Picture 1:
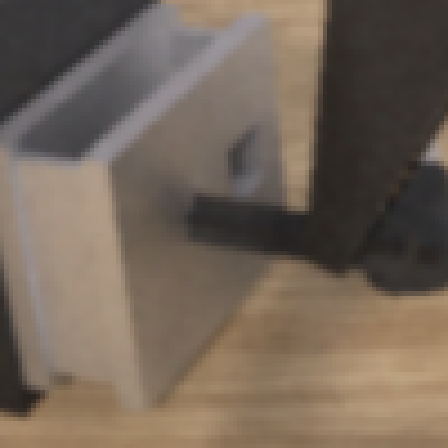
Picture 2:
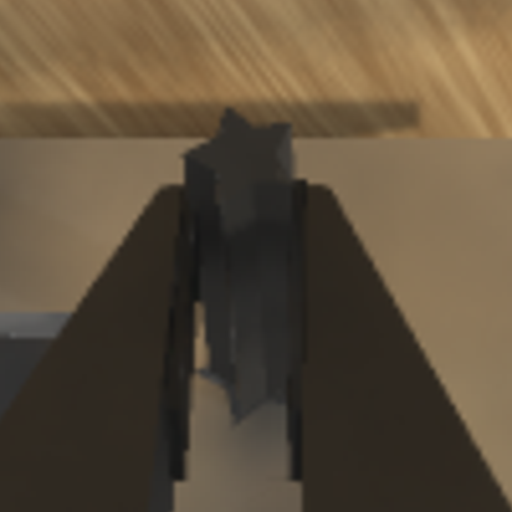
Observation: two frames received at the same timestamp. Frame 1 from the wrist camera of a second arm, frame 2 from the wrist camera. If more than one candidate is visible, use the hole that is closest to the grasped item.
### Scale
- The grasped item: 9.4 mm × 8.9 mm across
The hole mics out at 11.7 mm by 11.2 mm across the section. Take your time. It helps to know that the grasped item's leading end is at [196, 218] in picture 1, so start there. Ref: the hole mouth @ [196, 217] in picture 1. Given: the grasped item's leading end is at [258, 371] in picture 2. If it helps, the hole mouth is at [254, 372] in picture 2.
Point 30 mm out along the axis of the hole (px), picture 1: [341, 240]
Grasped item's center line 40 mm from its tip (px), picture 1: [392, 249]
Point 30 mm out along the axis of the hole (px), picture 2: [243, 231]
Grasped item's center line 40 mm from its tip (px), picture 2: [244, 174]
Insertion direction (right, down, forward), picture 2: [0.00, 0.46, 0.89]
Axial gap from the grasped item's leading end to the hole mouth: 0 mm
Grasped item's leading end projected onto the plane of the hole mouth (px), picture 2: [258, 372]
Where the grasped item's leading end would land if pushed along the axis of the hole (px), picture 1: [195, 218]
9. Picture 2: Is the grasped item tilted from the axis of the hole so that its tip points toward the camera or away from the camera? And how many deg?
0 degrees
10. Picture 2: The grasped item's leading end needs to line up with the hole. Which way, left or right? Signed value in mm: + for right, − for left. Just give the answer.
0
